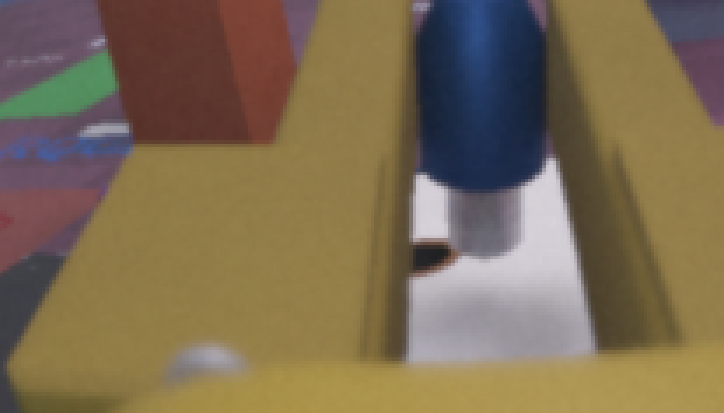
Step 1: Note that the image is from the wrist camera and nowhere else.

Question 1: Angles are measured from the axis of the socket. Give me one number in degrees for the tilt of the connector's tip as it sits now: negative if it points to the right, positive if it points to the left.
+8.3°

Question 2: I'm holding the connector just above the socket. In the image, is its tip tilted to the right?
No

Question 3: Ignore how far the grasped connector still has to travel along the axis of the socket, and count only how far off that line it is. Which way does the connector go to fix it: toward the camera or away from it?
Away from the camera, 19.7 mm.

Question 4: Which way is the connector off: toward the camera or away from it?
Toward the camera, 19.7 mm.

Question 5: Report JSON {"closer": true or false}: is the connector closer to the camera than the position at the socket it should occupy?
{"closer": true}

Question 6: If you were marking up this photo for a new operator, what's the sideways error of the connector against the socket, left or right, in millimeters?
Right, 10.6 mm

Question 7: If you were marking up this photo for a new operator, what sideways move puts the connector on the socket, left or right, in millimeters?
Left, 10.6 mm

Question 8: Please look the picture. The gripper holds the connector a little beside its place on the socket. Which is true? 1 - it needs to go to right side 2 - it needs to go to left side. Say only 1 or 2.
2

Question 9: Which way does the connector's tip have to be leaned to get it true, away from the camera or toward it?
Toward

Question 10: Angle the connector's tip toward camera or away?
toward

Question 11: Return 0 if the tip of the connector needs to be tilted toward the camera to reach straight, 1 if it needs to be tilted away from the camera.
0
